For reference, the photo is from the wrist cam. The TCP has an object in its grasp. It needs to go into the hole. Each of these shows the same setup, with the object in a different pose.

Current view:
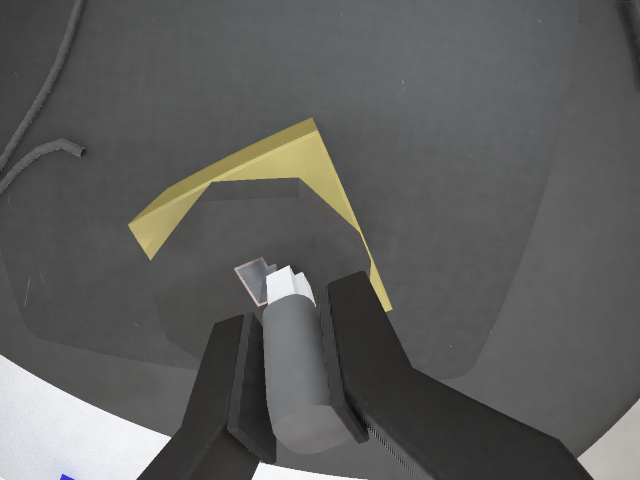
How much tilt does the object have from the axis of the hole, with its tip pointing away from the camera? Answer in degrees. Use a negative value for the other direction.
4
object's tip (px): (287, 287)
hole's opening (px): (259, 282)
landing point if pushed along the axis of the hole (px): (287, 283)
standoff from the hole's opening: 1.8 mm

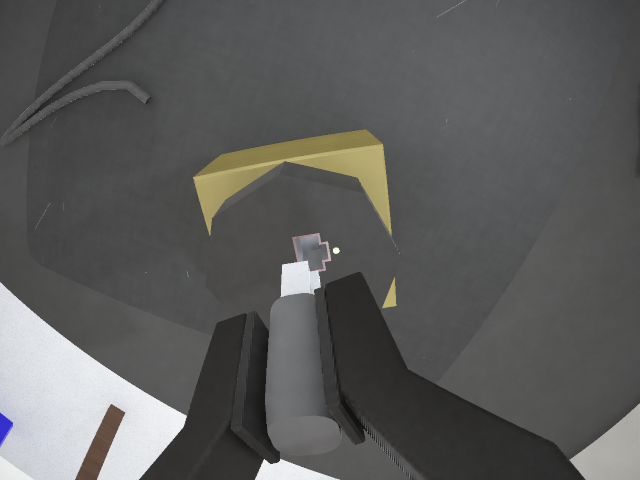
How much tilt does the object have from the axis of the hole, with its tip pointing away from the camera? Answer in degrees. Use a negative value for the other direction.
-1
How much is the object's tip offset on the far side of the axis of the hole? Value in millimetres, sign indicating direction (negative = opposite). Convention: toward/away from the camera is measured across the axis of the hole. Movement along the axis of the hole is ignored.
-2.9
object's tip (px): (298, 280)
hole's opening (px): (309, 254)
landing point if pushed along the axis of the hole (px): (301, 245)
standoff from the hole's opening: 20.9 mm

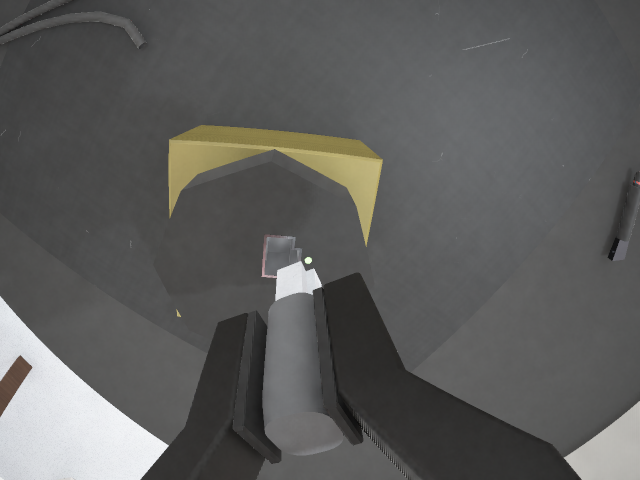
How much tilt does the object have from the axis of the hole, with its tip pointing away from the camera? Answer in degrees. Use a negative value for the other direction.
0
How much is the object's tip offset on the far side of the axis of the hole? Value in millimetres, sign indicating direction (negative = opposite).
2.4
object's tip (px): (298, 282)
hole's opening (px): (278, 257)
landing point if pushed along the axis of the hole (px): (297, 265)
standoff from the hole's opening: 9.6 mm

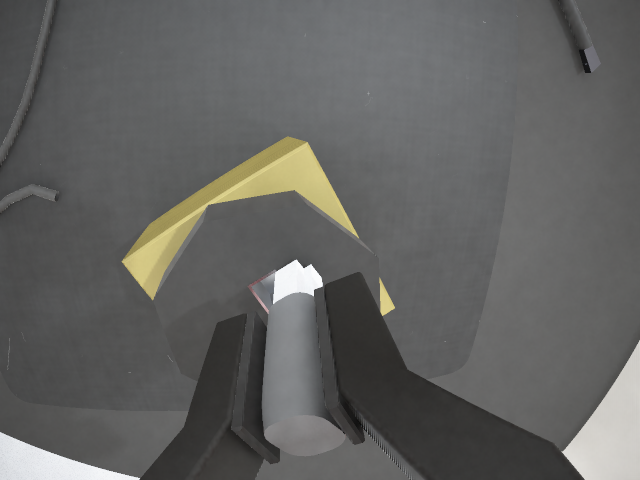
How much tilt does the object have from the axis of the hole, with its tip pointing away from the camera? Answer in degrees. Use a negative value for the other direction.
-4
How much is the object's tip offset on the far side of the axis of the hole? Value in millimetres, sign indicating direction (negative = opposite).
-2.8
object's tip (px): (298, 280)
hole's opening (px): (274, 296)
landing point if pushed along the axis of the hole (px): (298, 279)
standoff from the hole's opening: 0.8 mm

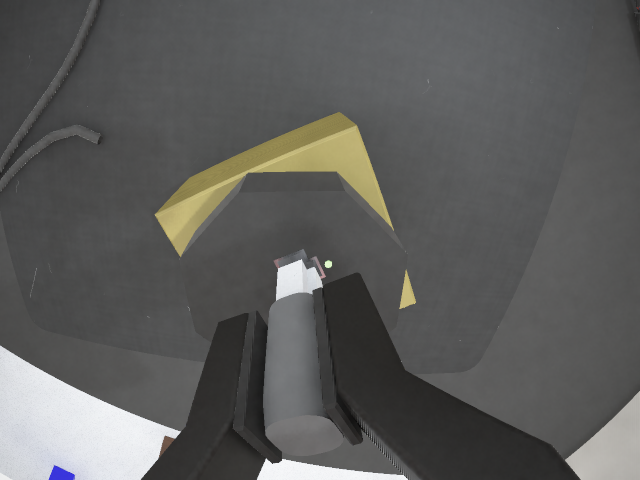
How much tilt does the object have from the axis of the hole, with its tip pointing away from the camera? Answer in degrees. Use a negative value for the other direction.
0
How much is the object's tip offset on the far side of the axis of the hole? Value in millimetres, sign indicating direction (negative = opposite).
0.0
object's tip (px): (298, 280)
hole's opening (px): (298, 275)
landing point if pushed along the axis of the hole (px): (298, 275)
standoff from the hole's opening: 2.9 mm

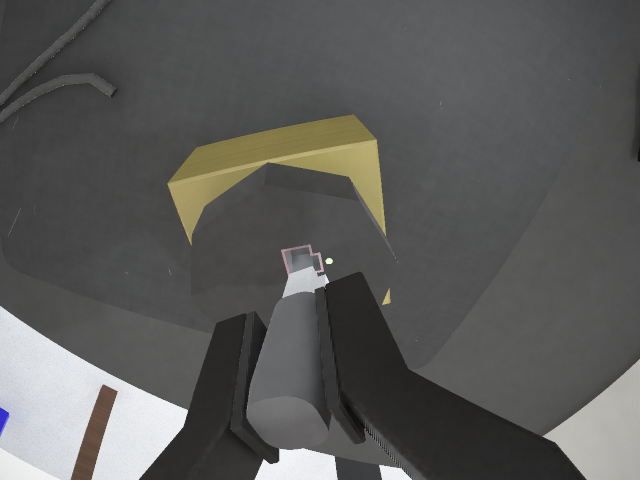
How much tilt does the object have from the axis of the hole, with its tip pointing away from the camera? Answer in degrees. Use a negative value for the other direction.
13
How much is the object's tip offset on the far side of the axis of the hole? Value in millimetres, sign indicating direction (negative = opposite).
-1.4
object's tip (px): (309, 288)
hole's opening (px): (300, 266)
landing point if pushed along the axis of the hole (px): (307, 261)
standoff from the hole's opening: 12.3 mm

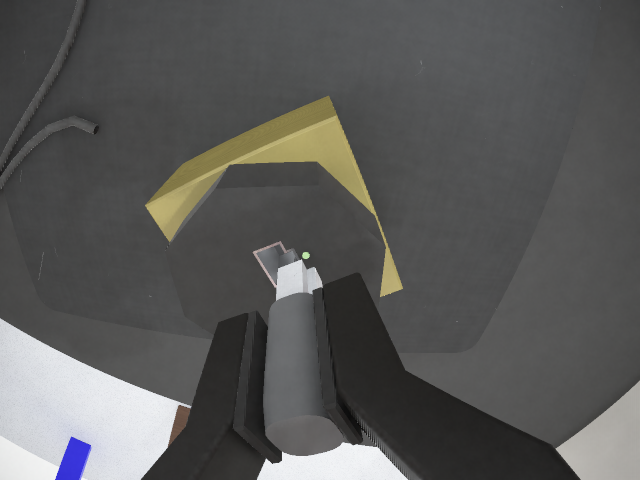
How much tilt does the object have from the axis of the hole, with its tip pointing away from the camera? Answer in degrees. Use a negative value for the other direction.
5
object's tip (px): (298, 280)
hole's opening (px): (277, 265)
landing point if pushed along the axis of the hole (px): (299, 266)
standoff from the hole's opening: 6.6 mm

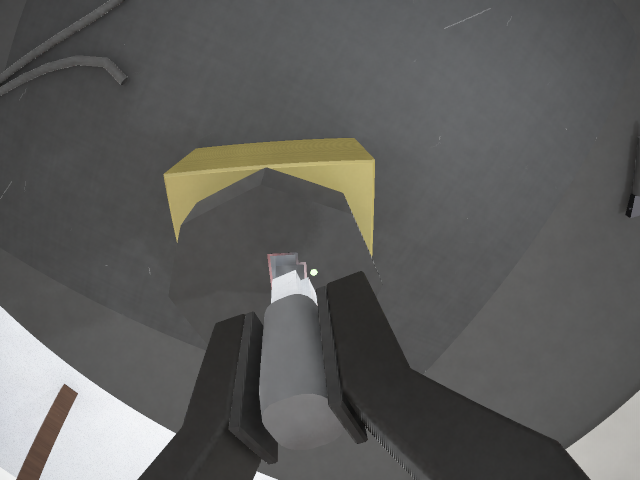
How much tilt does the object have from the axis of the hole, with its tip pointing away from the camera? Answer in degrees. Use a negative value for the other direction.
9
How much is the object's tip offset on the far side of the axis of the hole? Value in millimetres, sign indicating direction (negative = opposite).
-0.5
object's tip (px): (292, 292)
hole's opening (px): (284, 273)
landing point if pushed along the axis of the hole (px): (292, 272)
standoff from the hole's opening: 10.2 mm
